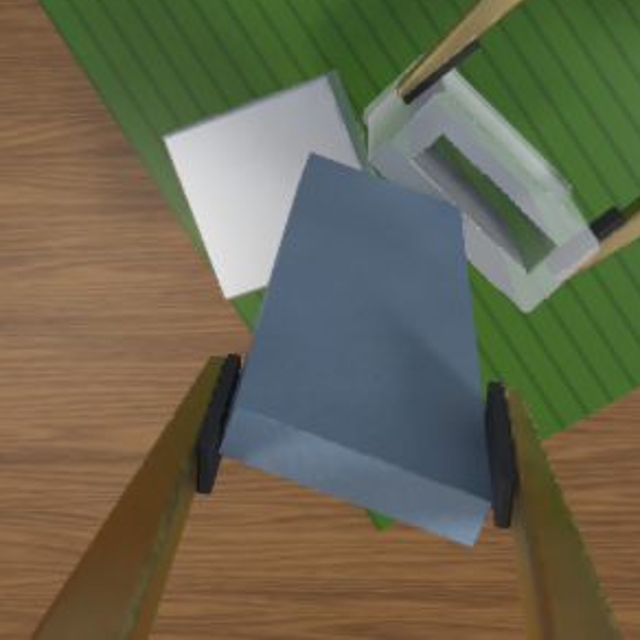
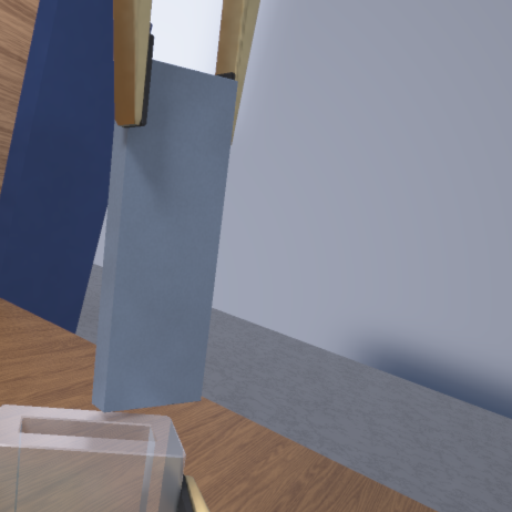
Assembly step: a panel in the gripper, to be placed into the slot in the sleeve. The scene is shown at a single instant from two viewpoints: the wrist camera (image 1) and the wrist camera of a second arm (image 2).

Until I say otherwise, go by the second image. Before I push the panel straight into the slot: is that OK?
Not yet. Tilt the panel's back end 4° toward the viewer, pivoting on its tip. Roll it 24° clockwise, as seen from its back end. Move the panel 15.2 mm to the left and 15.6 mm toward the viewer. Then slide it straight in.
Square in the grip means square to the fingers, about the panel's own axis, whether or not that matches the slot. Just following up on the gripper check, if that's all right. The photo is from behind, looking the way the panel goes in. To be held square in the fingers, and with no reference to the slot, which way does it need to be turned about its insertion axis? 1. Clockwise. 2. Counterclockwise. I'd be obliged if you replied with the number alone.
2
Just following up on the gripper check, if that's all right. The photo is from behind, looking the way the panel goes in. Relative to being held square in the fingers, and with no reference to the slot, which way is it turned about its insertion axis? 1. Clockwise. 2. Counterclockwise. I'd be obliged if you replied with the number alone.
1
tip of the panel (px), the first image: (379, 194)
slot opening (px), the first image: (485, 204)
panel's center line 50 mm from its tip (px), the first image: (368, 316)
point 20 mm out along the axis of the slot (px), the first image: (498, 240)
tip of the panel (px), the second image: (147, 402)
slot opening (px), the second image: (87, 428)
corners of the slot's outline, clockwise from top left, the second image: (22, 416), (150, 424), (155, 440), (19, 431)
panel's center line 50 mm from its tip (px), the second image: (165, 223)
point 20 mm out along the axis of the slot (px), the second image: (95, 354)
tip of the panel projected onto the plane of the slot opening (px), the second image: (146, 409)
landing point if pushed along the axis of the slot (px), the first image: (379, 190)
